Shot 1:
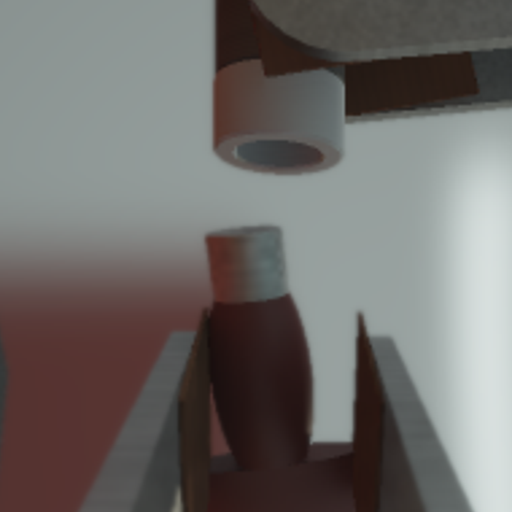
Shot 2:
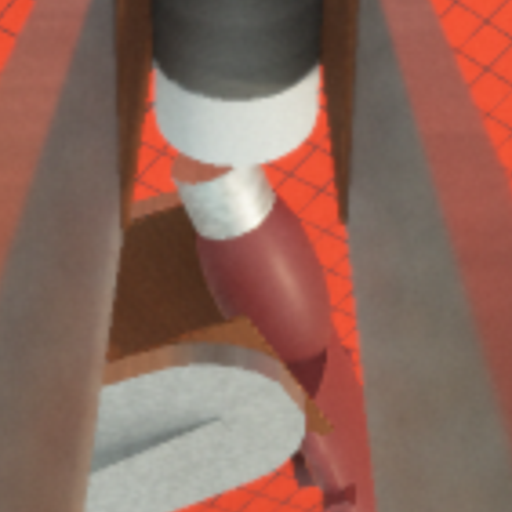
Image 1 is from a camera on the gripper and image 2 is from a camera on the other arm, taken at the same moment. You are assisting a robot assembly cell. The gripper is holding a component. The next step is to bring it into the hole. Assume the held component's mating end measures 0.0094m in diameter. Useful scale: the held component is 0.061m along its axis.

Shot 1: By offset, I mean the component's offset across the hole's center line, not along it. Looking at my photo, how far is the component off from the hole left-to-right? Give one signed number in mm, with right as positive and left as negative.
-4.2 mm
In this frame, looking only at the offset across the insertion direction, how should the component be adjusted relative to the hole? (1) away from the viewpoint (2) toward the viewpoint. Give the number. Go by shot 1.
1
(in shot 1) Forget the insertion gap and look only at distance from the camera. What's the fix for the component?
Move it away from the camera.
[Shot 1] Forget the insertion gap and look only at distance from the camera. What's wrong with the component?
Too close to the camera.
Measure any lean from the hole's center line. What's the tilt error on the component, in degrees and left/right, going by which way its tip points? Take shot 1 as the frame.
8° left
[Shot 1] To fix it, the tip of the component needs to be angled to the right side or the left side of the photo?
It needs to be angled to the right side.
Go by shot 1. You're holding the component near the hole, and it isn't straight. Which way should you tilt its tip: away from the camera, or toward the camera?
away
